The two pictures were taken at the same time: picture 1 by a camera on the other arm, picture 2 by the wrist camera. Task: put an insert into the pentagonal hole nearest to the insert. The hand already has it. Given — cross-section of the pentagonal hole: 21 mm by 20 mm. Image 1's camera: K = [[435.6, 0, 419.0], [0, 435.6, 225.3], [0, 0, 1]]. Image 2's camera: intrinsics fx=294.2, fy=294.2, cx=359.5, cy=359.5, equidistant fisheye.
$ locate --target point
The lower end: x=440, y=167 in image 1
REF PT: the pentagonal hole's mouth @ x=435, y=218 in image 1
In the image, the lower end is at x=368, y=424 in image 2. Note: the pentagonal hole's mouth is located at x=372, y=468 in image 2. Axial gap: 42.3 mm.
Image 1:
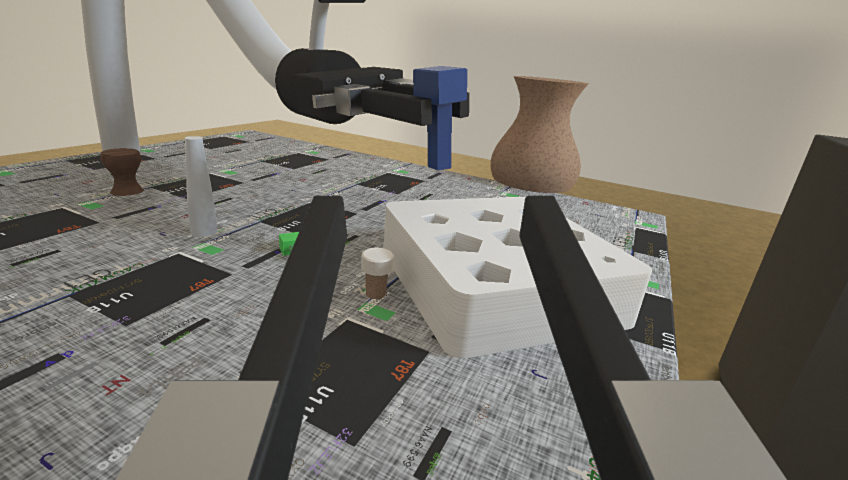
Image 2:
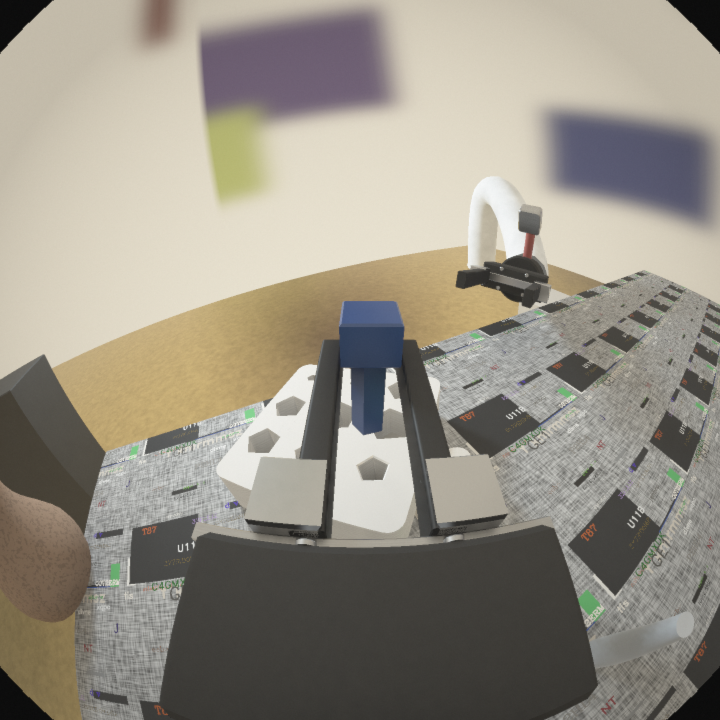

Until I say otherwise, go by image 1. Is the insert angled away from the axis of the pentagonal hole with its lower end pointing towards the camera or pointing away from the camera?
away

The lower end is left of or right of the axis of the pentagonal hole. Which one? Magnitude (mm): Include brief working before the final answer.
Lower end at x=440, y=167, pentagonal hole at x=435, y=218
Gap along the axis ≈ 42.3 mm
Pushed straight in, it lands at x=434, y=219
Its miss has a component of 0.7 px left
Scale that way ≈ 1.27 px/mm
Offset = 0.7 / 1.27 = 0.6 mm
=> left, 0.6 mm

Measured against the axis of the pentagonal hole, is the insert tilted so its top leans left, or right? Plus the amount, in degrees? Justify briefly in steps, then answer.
Lower end at x=440, y=167
50 mm back along its center line: x=440, y=98
If it were straight, that would be at x=447, y=98
The difference has a component of 7.1 px left
At about 1.41 px/mm, that's 7.1 / 1.41 = 5.0 mm
Its top leans asin(5.0 / 50) = 6° that way, so its lower end points right
=> left, 6 degrees

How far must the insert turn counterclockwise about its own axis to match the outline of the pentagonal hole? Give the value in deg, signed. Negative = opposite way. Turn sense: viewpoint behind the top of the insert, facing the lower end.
-20

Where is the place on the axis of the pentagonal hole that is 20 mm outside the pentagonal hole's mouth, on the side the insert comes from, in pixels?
x=438, y=194

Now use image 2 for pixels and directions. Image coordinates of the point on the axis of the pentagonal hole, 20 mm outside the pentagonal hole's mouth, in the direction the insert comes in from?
x=370, y=450

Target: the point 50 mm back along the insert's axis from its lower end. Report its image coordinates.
x=370, y=350

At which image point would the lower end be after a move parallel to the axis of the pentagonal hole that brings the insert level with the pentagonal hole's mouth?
x=374, y=468

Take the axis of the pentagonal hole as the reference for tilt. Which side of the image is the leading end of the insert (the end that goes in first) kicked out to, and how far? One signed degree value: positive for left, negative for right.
7°
